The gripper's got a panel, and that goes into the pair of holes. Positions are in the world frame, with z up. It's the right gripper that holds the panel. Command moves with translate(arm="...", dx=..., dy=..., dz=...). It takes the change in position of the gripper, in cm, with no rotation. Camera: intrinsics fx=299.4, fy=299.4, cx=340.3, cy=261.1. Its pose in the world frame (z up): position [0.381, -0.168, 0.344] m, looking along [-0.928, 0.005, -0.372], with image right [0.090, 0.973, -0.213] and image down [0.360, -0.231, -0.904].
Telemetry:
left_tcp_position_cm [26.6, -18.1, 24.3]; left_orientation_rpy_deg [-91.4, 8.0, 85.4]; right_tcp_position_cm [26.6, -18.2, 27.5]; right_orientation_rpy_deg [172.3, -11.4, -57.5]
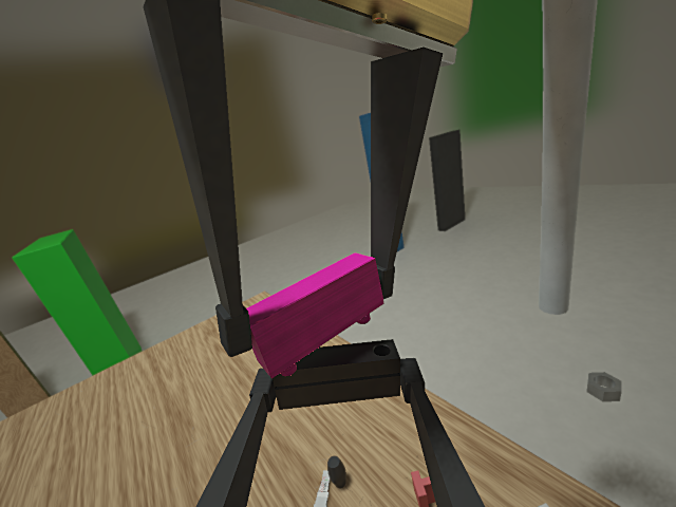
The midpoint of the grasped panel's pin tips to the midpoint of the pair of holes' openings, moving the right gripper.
translate(arm="right", dx=0.3, dy=0.2, dz=-0.5)
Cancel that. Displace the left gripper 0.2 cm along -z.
translate(arm="left", dx=0.0, dy=0.0, dz=-0.2)
